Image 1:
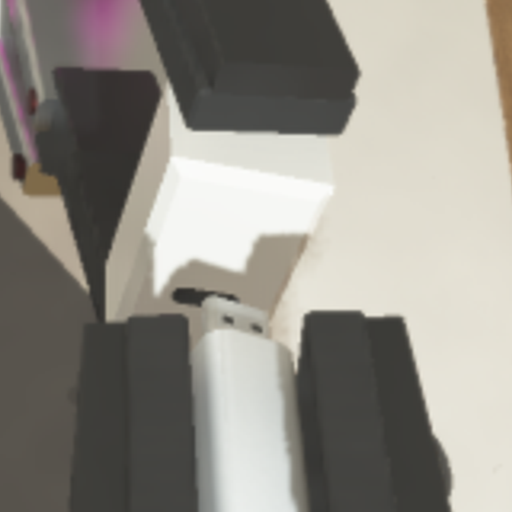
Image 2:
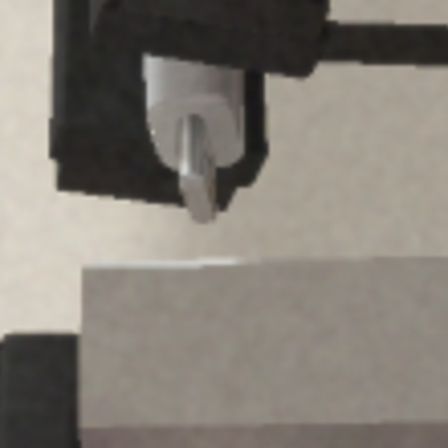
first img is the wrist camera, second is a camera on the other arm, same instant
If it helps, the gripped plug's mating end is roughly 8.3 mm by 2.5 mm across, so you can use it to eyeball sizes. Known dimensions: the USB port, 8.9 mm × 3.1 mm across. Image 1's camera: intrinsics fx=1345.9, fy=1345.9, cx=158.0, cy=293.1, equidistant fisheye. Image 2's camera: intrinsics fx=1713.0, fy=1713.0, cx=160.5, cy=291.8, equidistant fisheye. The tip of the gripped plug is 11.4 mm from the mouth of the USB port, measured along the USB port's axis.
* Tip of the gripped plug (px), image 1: (235, 308)
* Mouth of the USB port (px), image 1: (205, 299)
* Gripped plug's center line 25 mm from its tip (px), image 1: (250, 488)
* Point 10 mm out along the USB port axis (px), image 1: (209, 359)
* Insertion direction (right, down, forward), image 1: [-0.02, -0.74, 0.68]
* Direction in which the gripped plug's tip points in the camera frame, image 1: [-0.02, -0.74, 0.68]
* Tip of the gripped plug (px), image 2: (198, 200)
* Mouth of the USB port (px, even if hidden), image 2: (327, 308)
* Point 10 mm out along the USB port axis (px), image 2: (321, 212)
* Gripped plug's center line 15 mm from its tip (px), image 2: (194, 69)
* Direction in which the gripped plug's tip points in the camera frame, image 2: [0.01, 0.86, -0.51]
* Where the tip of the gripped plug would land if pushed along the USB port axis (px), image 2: (201, 309)
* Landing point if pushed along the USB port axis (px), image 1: (229, 238)
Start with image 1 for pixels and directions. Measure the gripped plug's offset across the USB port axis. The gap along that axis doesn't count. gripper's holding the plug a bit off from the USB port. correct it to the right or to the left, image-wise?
to the left
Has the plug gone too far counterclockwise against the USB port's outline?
No
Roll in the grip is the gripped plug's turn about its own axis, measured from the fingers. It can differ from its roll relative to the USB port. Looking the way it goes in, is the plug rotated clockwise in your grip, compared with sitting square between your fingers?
Yes
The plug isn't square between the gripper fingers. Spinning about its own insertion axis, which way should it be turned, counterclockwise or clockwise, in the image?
counterclockwise
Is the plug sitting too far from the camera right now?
No
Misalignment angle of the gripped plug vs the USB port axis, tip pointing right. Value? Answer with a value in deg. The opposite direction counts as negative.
0
